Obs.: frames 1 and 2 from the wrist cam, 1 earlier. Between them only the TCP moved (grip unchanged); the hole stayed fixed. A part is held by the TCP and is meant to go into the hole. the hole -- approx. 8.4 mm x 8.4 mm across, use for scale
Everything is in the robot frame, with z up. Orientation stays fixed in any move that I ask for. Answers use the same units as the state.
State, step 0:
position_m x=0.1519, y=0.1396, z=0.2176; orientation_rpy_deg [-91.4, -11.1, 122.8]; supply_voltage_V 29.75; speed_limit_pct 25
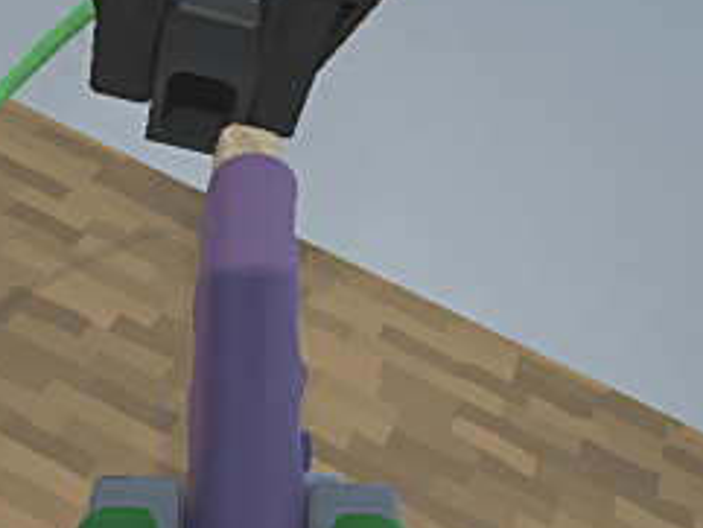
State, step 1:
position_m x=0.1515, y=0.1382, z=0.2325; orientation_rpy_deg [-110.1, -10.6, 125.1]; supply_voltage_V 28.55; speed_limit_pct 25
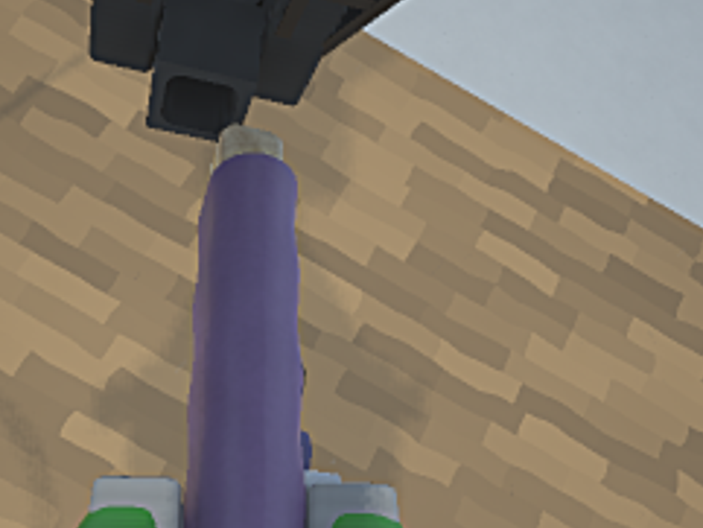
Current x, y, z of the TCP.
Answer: x=0.1515, y=0.1382, z=0.2325
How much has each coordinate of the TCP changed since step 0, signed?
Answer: x=-0.0004, y=-0.0014, z=0.0149
